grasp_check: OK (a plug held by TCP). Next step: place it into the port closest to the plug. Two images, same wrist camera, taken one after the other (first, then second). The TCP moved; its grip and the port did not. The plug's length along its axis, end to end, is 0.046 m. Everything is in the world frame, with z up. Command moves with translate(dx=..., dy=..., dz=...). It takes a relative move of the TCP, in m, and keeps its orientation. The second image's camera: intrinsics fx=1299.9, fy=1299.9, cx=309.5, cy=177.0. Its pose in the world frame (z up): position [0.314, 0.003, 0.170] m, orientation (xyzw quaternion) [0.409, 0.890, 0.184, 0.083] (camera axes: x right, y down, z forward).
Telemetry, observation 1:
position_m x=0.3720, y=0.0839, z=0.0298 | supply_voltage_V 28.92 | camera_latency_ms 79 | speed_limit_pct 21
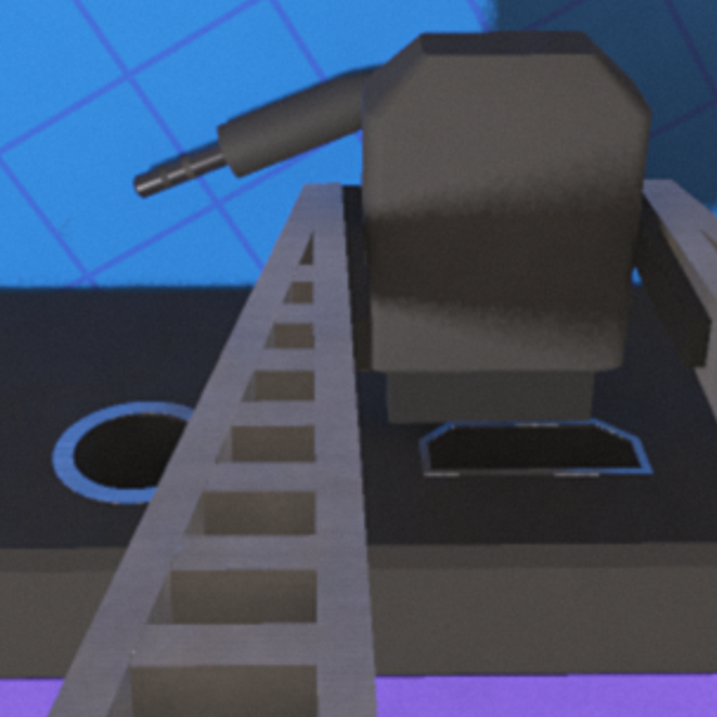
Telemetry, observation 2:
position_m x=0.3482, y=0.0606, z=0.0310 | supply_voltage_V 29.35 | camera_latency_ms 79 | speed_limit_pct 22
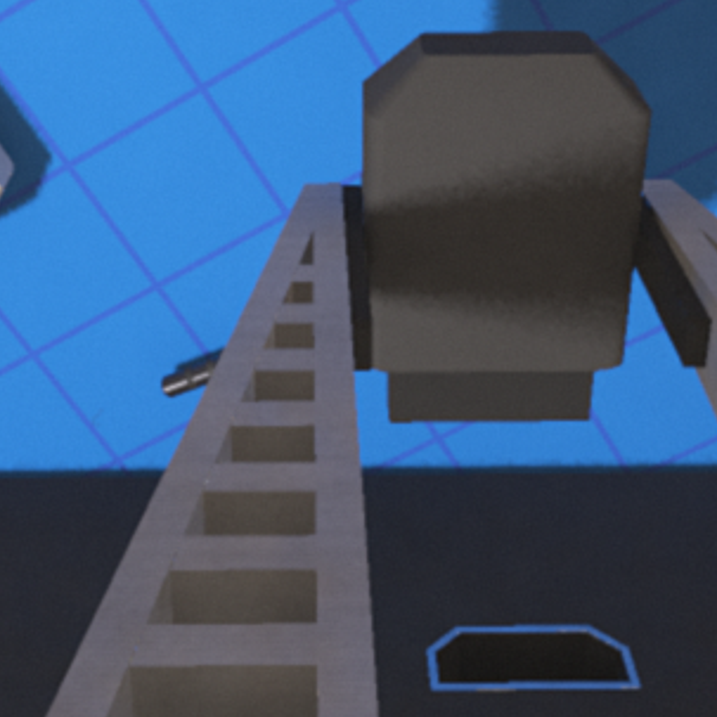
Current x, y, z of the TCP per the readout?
x=0.3482, y=0.0606, z=0.0310
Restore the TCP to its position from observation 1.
translate(dx=0.0238, dy=0.0233, dz=-0.0012)
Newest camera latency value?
79 ms
